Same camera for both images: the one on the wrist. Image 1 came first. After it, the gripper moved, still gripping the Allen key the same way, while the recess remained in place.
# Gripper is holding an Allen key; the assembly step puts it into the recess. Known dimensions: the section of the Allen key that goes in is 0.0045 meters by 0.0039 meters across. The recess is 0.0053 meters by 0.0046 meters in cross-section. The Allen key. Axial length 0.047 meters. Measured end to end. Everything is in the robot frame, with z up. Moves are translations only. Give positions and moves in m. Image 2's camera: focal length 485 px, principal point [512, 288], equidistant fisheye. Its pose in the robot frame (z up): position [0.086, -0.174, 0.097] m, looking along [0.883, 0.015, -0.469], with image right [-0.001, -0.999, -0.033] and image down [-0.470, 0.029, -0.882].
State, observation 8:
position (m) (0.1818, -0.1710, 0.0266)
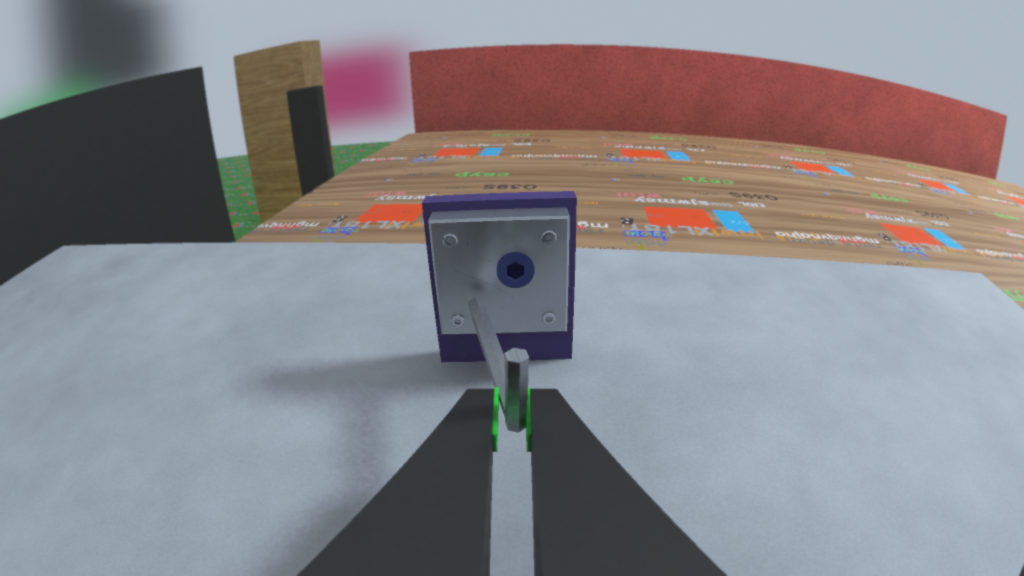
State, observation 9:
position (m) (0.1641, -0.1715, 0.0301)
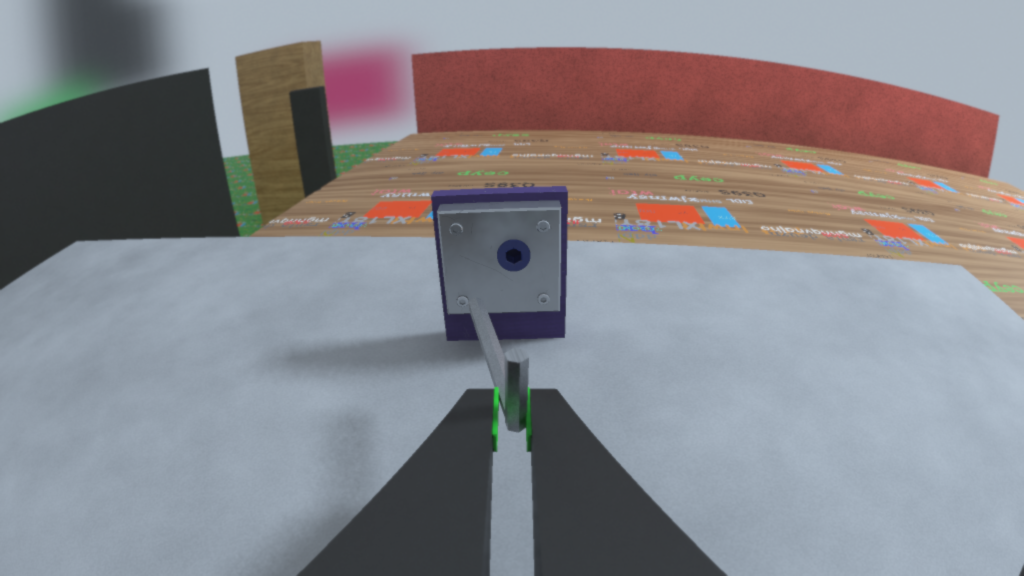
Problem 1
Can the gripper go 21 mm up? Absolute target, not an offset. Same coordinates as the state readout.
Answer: (0.1641, -0.1715, 0.0511)
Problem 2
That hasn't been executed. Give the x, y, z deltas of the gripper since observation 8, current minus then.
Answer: (-0.0177, -0.0005, 0.0035)
